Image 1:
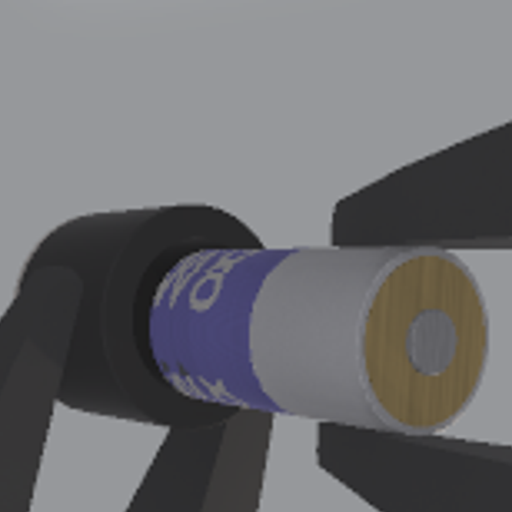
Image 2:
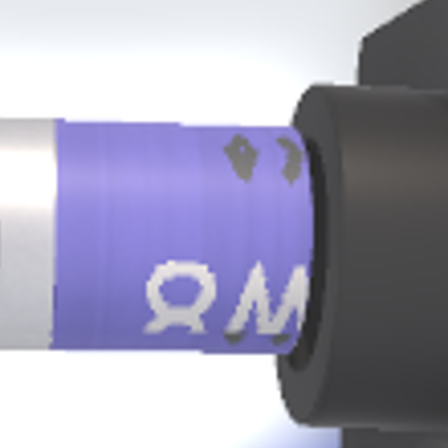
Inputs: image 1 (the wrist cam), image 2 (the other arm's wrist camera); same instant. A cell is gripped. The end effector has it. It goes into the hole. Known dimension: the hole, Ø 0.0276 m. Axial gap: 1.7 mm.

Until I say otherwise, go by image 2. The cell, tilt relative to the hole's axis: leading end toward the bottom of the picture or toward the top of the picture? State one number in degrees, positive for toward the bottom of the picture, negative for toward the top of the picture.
-1
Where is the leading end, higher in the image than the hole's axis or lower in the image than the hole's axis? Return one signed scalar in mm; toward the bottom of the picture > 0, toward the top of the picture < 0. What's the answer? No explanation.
-2
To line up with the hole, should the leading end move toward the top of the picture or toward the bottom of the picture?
Down
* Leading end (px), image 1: (211, 325)
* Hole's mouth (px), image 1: (198, 317)
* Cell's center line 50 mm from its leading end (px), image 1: (427, 341)
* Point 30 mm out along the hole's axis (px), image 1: (316, 322)
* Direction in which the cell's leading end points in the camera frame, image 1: [-0.57, -0.06, 0.82]
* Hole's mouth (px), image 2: (301, 255)
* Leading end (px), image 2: (289, 241)
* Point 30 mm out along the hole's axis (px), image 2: (40, 244)
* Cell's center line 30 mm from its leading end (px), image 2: (25, 234)
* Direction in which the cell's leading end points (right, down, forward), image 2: [0.99, 0.02, 0.11]
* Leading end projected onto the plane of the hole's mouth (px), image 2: (304, 241)
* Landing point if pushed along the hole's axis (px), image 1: (205, 324)
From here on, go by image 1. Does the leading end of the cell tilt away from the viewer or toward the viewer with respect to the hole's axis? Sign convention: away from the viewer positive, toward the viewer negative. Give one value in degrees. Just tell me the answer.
+1
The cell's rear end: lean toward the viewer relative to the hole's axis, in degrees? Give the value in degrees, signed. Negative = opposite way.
+1
